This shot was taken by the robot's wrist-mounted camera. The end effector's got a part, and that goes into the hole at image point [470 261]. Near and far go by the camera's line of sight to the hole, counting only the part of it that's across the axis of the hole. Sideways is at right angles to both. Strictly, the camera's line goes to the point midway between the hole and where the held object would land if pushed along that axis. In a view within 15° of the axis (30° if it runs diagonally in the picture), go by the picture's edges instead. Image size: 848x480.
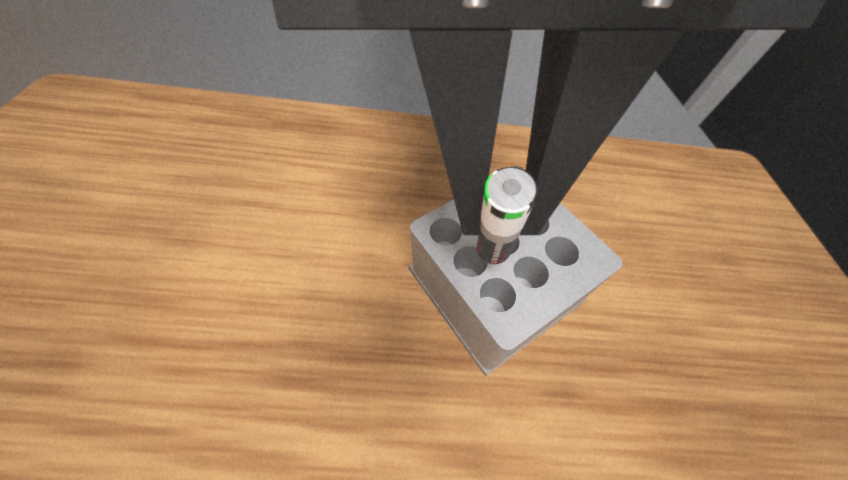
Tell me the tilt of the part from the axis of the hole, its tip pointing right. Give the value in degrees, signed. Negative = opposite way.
+2

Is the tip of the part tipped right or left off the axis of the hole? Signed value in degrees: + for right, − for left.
+2

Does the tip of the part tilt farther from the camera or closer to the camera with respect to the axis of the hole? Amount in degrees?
Farther, 11°

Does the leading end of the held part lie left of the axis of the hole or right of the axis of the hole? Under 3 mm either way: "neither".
Right

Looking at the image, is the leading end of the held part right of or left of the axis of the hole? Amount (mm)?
Right, 8 mm

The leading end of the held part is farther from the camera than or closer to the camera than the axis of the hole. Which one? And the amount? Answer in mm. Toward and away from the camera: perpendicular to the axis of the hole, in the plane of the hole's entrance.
Farther, 3 mm

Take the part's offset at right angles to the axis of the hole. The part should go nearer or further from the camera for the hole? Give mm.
Nearer, 3 mm.

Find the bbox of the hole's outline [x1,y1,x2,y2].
[453, 246, 487, 276]

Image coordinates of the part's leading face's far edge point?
(498, 232)

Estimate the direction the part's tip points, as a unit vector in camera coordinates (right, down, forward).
[0.10, 0.35, 0.93]

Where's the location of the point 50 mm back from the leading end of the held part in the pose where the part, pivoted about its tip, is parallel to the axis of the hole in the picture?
(525, 162)

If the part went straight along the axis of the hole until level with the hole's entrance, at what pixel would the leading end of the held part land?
(489, 260)
